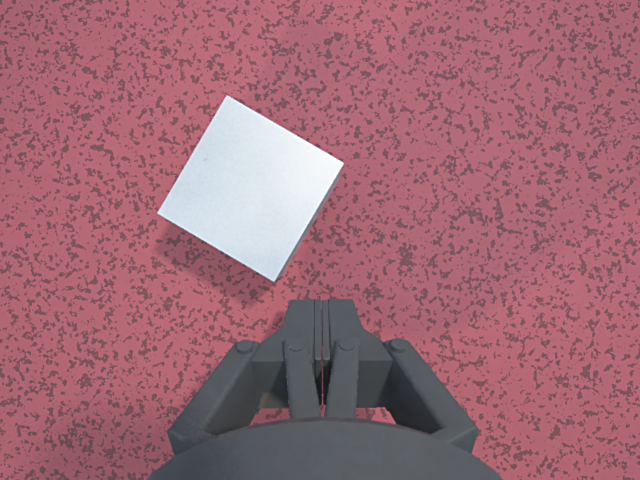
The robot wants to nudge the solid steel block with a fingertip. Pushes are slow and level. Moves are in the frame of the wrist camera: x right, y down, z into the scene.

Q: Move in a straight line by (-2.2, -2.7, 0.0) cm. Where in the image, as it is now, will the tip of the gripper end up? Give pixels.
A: (259, 247)

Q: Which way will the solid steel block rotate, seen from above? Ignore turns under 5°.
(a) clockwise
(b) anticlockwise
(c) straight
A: a
